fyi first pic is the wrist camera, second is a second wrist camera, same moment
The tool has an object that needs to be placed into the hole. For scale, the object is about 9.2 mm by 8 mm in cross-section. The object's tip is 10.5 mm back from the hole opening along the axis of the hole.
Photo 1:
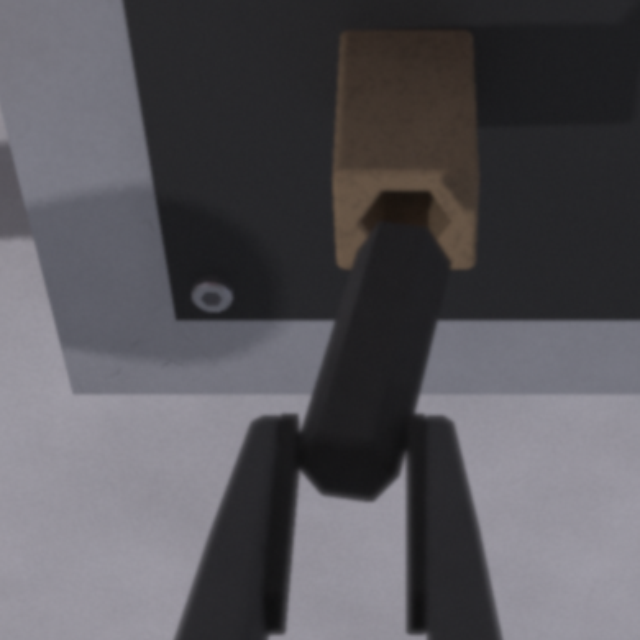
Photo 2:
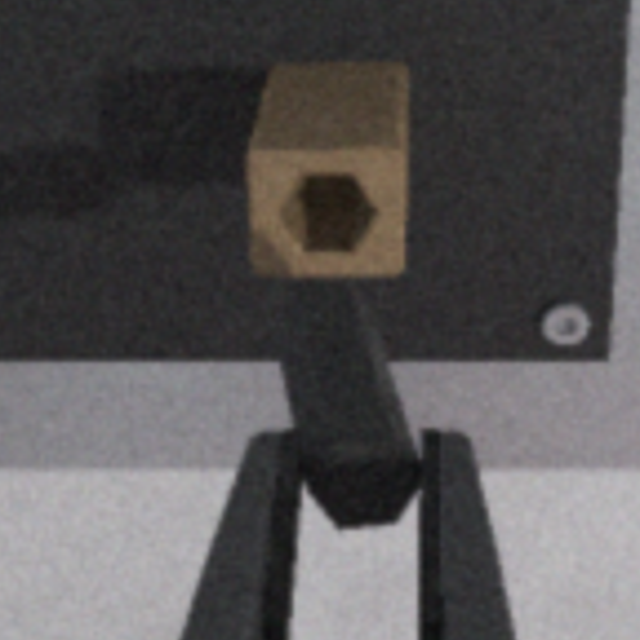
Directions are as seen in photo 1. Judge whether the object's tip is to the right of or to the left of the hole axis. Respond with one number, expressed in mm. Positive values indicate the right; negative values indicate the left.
-0.1
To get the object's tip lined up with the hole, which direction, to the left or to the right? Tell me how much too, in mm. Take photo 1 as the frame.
right, 0.1 mm
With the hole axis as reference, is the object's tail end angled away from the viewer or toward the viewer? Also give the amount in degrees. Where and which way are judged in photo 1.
toward, 0.2 degrees
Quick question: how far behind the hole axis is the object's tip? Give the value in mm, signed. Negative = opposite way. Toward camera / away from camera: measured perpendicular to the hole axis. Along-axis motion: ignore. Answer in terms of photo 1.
-5.4
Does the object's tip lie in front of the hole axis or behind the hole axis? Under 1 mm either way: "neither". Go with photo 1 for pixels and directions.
in front
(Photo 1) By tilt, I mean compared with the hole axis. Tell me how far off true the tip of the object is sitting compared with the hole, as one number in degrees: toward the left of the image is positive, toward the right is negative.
-10.3°
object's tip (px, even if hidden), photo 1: (405, 253)
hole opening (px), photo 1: (406, 223)
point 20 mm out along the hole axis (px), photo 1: (405, 364)
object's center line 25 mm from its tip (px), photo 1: (350, 448)
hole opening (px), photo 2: (326, 215)
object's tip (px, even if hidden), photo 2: (322, 317)
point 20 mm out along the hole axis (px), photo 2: (313, 315)
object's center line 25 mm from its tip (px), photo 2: (362, 470)
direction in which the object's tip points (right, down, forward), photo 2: [-0.18, -0.53, 0.83]
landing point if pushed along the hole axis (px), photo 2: (328, 265)
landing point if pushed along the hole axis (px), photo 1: (405, 182)
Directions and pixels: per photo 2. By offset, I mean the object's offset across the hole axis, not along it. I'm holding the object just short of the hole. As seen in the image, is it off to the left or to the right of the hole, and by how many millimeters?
To the right, 0.8 mm
